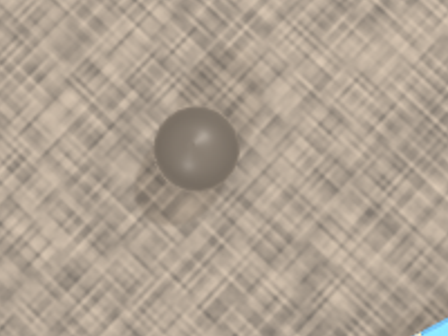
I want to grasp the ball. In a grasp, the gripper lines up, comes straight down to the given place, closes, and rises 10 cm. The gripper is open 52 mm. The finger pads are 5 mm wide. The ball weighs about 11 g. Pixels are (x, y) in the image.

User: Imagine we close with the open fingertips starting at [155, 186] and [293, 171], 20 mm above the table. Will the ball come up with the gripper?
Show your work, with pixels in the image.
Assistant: Way in: clear.
The fingers overlap it by 9 mm from their tips.
They only catch its edge, so the first finger pushes it aside.
Answer: No.
